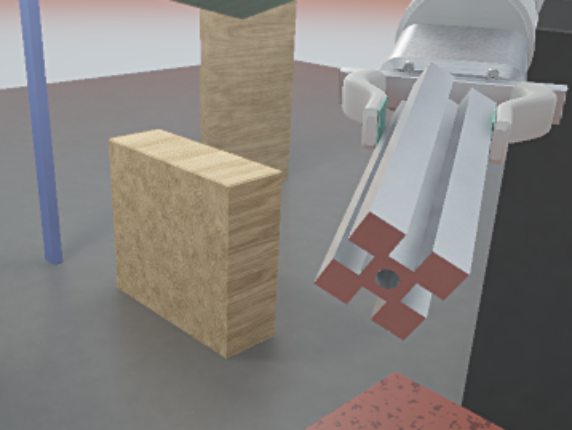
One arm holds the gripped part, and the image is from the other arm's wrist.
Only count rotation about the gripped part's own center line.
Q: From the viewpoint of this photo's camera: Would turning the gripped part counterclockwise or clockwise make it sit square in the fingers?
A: Counterclockwise
